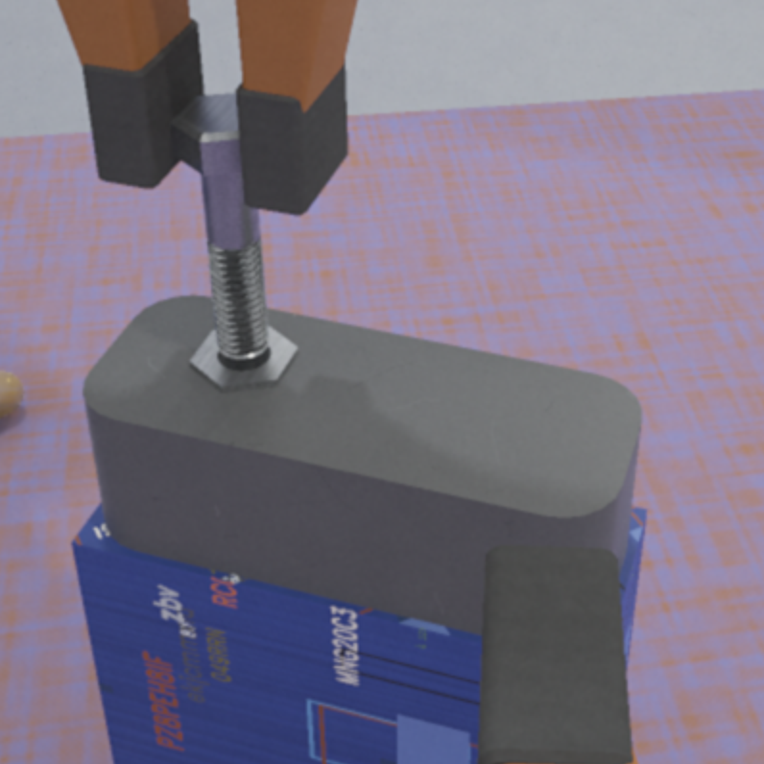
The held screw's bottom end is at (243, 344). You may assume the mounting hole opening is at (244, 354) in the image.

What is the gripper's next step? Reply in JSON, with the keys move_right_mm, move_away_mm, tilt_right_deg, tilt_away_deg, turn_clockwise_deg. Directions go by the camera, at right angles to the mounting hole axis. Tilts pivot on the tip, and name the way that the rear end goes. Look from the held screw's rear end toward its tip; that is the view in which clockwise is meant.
{"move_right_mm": 0.0, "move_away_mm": 0.0, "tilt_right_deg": 0, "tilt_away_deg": 0, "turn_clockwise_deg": 0}
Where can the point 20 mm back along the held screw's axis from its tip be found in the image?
(233, 234)
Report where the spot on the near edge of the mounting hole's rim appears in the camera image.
(245, 370)
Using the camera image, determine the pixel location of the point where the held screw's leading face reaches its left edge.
(217, 346)
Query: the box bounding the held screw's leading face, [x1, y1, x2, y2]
[217, 329, 268, 359]
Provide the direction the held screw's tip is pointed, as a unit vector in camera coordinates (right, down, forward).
[-0.03, 0.82, 0.56]
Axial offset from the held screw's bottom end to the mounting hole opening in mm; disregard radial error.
1.9 mm
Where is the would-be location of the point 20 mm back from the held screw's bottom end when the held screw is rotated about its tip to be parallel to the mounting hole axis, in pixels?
(233, 234)
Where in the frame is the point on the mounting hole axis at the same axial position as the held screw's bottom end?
(243, 344)
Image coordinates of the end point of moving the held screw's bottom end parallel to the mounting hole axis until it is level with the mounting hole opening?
(244, 354)
